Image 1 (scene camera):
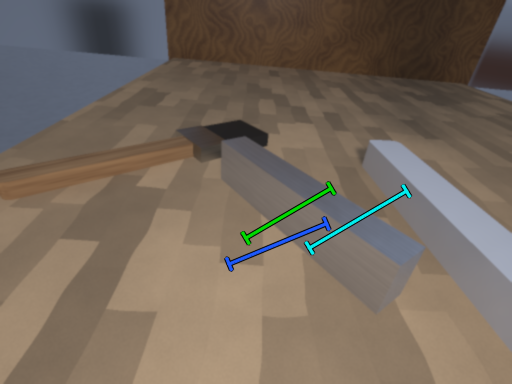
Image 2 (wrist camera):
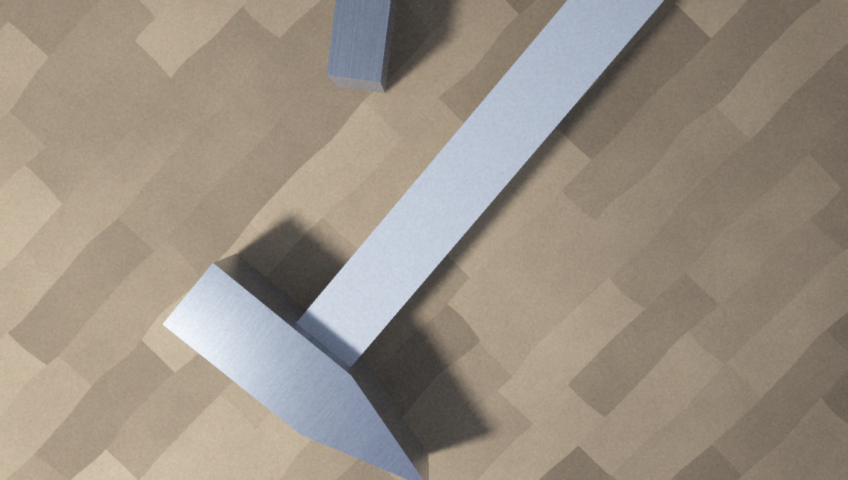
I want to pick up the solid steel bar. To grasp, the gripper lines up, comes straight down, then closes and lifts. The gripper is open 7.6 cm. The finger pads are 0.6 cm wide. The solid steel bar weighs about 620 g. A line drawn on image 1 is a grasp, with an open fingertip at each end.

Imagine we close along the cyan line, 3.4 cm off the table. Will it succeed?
No.

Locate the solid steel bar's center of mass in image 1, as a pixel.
(294, 203)
